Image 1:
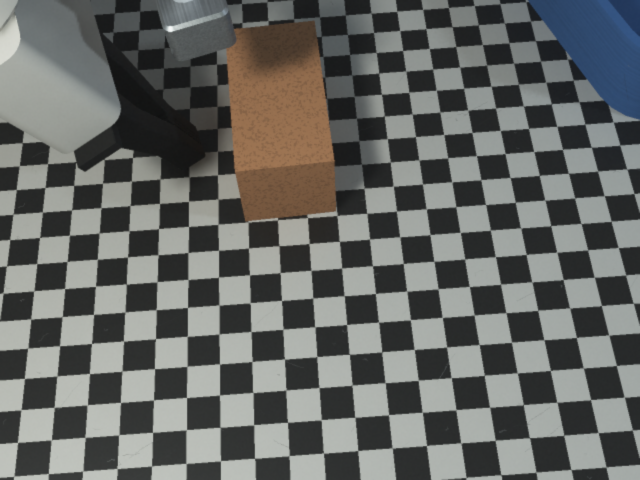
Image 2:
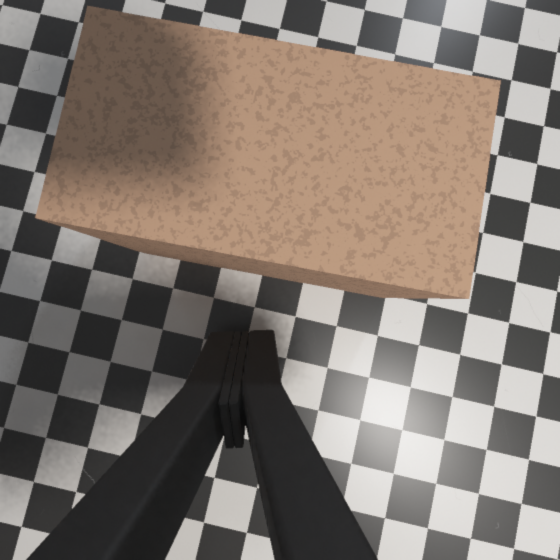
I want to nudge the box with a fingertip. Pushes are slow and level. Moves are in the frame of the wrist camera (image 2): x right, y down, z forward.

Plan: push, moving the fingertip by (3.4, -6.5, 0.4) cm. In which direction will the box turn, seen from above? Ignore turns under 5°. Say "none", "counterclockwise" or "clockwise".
counterclockwise
